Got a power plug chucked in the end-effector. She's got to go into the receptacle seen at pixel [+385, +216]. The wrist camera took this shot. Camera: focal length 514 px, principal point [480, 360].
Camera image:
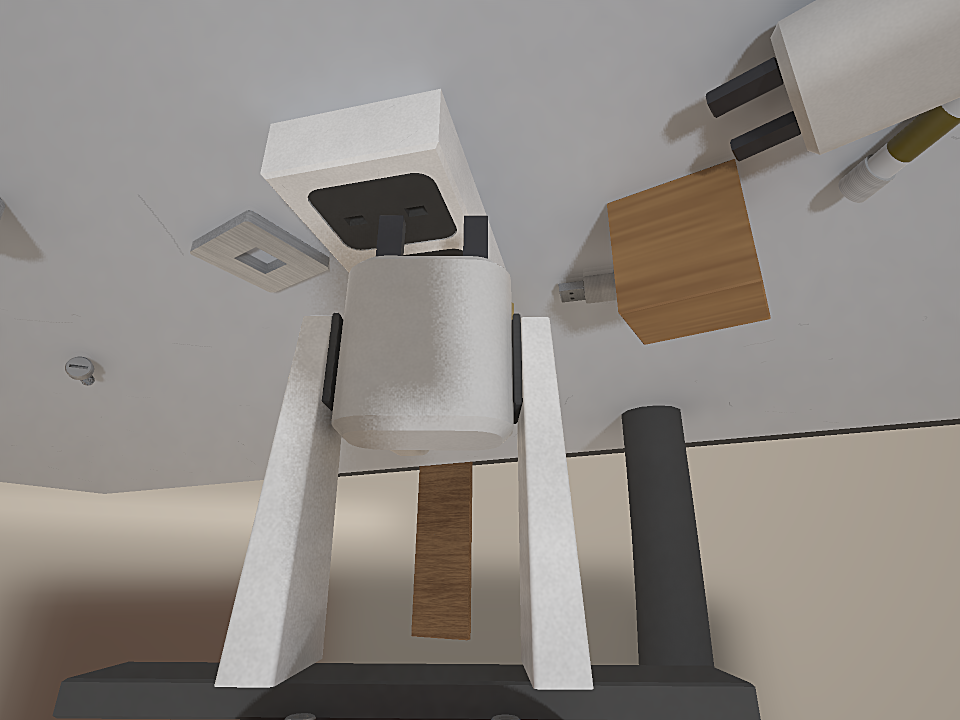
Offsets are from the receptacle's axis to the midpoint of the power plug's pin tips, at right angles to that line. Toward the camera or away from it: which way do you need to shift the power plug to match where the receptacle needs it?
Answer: Away
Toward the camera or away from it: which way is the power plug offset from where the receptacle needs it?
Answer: Toward
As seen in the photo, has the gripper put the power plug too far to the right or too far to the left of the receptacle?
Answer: It has put it too far to the right.
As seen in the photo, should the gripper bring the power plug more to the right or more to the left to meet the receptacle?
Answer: It should bring it more to the left.
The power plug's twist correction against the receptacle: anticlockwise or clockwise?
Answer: The twist correction is anticlockwise.
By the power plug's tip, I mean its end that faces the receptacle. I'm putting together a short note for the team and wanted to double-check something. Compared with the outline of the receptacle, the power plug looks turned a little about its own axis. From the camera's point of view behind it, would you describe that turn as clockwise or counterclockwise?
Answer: Clockwise
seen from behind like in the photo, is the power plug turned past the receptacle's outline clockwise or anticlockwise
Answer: clockwise
